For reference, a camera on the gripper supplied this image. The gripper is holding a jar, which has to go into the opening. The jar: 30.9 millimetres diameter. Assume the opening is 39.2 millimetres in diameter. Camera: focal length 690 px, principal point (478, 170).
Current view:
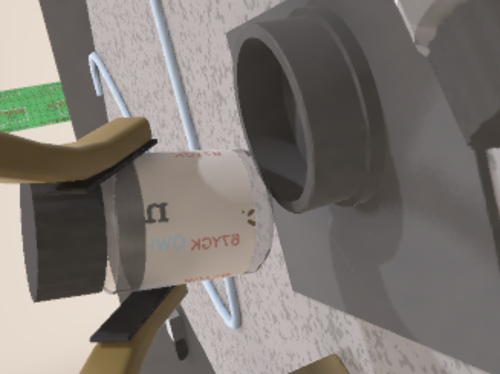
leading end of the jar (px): (253, 210)
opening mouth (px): (269, 121)
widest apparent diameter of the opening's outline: 170 px
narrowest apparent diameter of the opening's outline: 56 px
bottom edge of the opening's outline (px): (292, 201)
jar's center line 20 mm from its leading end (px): (168, 218)
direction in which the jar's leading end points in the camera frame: [0.78, -0.06, 0.62]
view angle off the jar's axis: 70.1 degrees
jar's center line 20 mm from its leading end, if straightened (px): (170, 234)
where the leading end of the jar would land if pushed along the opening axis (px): (272, 204)
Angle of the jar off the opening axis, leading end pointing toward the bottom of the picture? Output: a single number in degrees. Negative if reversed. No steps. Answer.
11.1
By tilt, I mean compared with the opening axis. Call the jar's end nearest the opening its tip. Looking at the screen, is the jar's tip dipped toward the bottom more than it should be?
Yes
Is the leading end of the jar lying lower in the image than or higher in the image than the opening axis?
lower
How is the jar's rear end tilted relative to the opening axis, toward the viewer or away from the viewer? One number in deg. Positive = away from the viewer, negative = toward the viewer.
-3.9
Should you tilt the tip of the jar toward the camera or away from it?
toward
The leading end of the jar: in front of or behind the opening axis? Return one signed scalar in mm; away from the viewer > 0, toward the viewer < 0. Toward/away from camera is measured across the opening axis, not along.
15.3
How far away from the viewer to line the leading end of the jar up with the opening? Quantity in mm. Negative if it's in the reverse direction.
-15.3
